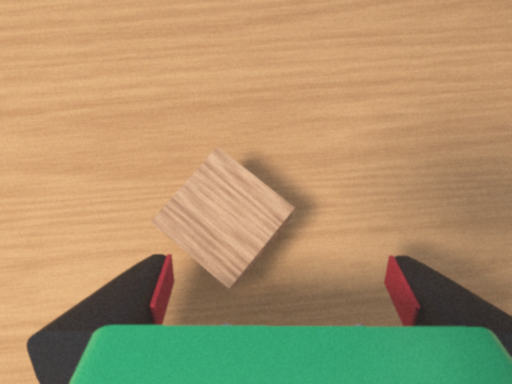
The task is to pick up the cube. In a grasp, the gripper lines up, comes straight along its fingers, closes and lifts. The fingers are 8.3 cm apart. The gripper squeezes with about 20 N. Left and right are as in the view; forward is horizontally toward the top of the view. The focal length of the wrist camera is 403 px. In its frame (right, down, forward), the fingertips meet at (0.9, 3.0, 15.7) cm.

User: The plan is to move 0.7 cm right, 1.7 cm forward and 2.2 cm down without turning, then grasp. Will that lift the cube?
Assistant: No.

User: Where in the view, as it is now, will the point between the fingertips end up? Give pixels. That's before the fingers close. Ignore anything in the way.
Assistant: (291, 233)

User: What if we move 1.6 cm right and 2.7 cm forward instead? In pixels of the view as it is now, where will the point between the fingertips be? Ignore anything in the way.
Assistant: (318, 201)

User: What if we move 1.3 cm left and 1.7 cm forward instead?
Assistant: (245, 225)

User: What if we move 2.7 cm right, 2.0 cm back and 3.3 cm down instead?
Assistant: (334, 315)

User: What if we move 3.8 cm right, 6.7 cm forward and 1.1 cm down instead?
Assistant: (359, 119)
